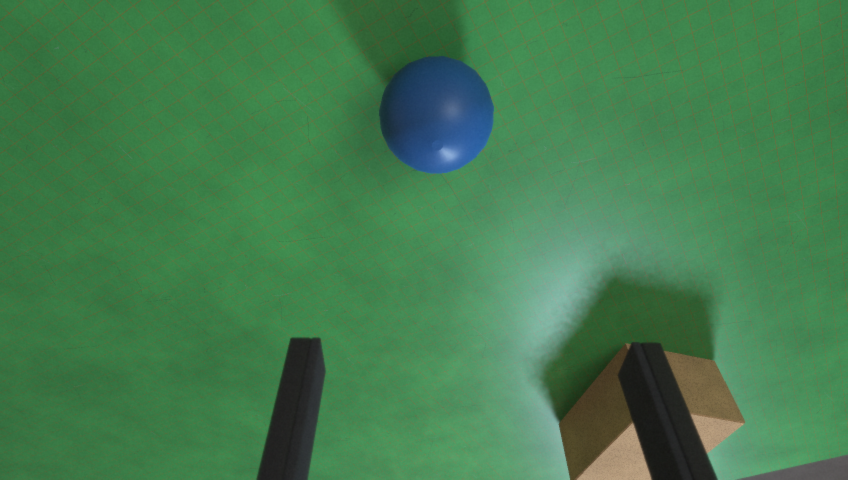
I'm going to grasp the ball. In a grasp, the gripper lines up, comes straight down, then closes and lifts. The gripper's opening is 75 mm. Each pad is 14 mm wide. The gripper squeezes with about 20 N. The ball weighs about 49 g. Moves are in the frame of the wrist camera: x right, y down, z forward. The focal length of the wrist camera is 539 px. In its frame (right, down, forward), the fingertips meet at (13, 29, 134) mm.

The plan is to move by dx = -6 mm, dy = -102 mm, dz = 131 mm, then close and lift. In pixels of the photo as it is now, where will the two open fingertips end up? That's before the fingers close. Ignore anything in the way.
(360, 91) and (513, 94)

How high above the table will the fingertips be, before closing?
10 mm

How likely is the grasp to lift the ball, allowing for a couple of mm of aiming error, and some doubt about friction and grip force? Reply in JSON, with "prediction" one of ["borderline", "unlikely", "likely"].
{"prediction": "likely"}
